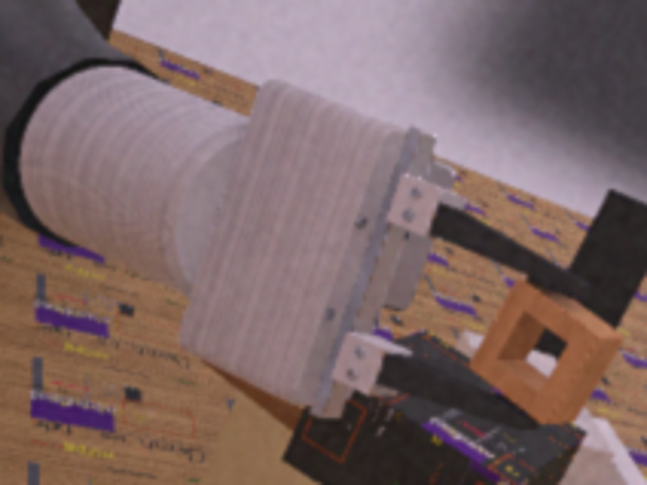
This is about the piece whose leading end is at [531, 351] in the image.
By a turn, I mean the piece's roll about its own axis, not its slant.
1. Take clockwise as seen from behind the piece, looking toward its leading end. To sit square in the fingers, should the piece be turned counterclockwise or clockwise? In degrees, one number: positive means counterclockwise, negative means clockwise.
-12
